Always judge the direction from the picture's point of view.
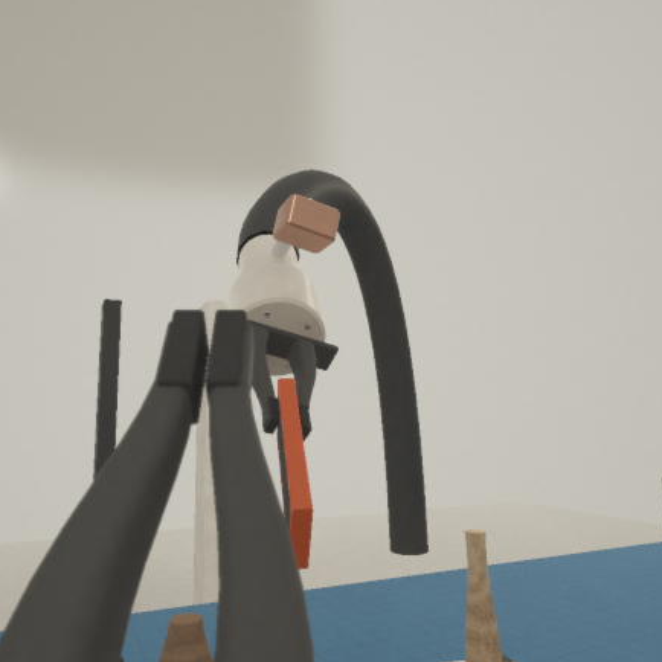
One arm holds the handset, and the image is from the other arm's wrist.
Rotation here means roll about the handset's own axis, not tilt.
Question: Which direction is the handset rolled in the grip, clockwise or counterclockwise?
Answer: counterclockwise

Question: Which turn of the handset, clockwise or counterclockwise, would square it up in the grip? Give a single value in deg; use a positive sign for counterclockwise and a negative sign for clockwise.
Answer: -21.5
